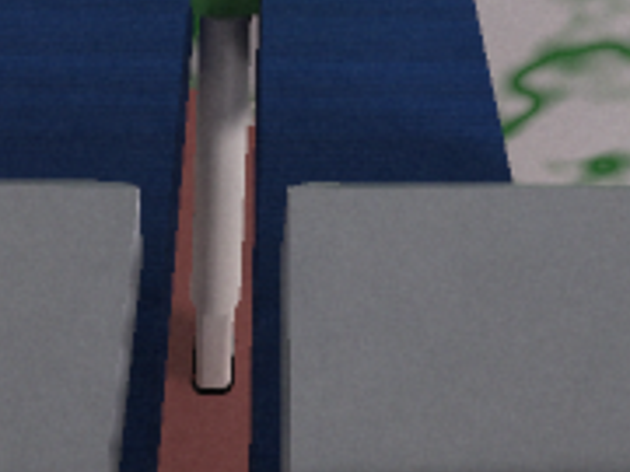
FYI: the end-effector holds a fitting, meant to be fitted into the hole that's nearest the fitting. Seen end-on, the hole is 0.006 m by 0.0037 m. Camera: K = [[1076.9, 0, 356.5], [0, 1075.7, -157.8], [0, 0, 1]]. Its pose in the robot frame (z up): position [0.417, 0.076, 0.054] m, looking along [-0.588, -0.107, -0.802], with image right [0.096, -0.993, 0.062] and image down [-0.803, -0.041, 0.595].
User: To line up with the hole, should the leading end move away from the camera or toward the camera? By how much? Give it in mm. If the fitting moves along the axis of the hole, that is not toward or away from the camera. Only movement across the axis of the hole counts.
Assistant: 0.0 mm

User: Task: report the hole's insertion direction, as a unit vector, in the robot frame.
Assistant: [-1.00, 0.00, 0.00]

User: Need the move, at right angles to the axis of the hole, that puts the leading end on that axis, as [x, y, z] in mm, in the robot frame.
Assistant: [0.0, 0.0, 0.0]

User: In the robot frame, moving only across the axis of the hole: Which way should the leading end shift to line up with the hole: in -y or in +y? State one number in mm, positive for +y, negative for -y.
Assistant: 0.0

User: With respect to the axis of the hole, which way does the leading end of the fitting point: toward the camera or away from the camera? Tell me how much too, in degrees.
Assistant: 0 degrees

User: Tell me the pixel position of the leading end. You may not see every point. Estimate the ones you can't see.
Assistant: (213, 359)

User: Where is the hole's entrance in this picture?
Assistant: (213, 361)

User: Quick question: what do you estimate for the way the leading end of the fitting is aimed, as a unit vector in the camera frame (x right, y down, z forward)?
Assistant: [-0.10, 0.80, 0.59]

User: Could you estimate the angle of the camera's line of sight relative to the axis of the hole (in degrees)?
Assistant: 28 degrees

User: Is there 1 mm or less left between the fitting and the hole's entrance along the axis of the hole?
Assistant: Yes

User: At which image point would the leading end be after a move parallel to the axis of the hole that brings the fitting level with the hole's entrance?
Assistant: (213, 361)

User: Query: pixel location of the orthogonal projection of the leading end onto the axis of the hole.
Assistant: (213, 359)

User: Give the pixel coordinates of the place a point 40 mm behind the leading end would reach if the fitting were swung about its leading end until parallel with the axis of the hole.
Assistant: (224, 49)
